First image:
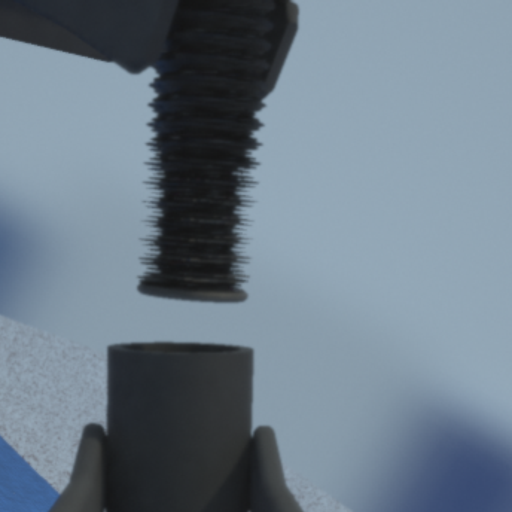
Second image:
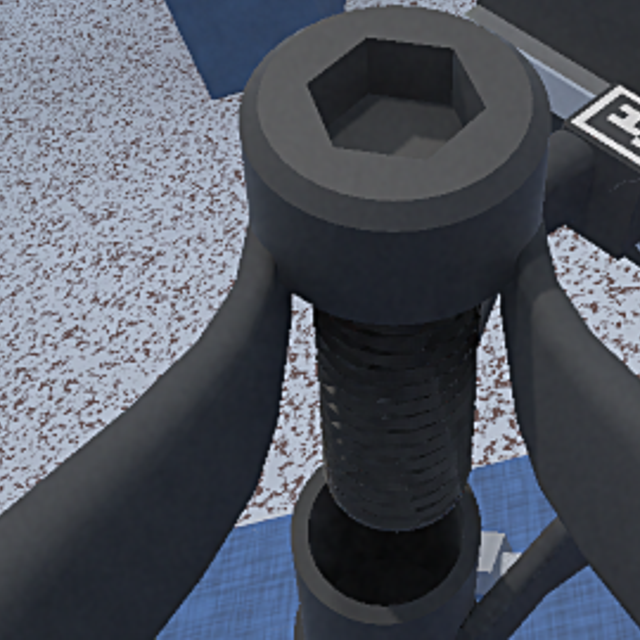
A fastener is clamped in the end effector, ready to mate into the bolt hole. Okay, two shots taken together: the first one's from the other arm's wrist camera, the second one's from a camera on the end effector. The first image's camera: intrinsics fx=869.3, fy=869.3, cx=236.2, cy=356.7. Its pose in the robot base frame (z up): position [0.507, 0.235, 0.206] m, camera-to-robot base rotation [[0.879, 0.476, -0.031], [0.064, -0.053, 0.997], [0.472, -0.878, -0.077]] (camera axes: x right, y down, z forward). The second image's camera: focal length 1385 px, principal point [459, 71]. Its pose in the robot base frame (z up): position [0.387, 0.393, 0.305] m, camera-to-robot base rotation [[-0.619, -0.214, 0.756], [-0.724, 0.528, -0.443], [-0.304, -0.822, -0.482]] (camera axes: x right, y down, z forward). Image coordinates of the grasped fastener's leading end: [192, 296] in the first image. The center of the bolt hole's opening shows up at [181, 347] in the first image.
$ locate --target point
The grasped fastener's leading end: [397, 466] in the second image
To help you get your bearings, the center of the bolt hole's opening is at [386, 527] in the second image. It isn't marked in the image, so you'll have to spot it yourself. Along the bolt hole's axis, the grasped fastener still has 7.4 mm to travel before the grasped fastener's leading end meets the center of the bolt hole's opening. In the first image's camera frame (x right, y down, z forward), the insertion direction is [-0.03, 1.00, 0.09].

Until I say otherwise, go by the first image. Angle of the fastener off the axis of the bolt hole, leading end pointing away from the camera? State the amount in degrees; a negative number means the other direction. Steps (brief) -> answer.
If it were straight, the fastener would be seen about 89° from end-on
It's seen about 85° from end-on
Its tail end leans 89 - 85 = 4° closer to the camera, so its leading end points farther from the camera
=> 4
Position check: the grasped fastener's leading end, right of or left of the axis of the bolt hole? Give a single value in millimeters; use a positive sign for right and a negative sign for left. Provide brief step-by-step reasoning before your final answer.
Leading end at [192, 296], bolt hole at [181, 347]
Gap along the axis ≈ 7.4 mm
Pushed straight in, it lands at [191, 349]
Its miss has a component of 10.1 px right
Scale that way ≈ 7.12 px/mm
Offset = 10.1 / 7.12 = 1.4 mm
=> 1.4
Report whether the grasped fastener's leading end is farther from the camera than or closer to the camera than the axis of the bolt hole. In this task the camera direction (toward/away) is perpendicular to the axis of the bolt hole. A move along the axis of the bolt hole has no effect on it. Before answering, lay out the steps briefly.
The first image: leading end at [192, 296], bolt hole at [181, 347]
The second image: leading end at [397, 466], bolt hole at [386, 527]
Let g be the gap along the axis, d the offset away from the first image's camera, and s the offset to the right in the first image
s ≈ 1.4 mm
In the first image it looks 7.1 mm out along the axis: 1.0 g + 0.08 d = 7.1
In the second image it looks 6.2 mm out along the axis: 0.39 g - 0.68 d + 0.62 s = 6.2
Solving: g = 7.4 mm, d = -3.6 mm
=> Closer
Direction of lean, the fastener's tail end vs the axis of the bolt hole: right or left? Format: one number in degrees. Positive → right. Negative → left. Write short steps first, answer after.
Leading end at [192, 296]
30 mm back along its center line: [209, 71]
If it were straight, that would be at [197, 73]
The difference has a component of 12.4 px right
At about 7.48 px/mm, that's 12.4 / 7.48 = 1.7 mm
Its tail end leans asin(1.7 / 30) = 3° that way, so its leading end points left
=> 3
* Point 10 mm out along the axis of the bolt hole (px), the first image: [182, 277]
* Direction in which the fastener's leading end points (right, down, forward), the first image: [-0.08, 0.99, 0.15]
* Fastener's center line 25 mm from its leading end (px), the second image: [396, 328]
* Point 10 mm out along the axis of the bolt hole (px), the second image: [385, 487]
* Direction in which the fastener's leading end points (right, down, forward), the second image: [-0.03, 0.72, 0.70]
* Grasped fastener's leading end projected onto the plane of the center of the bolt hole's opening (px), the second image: [397, 495]
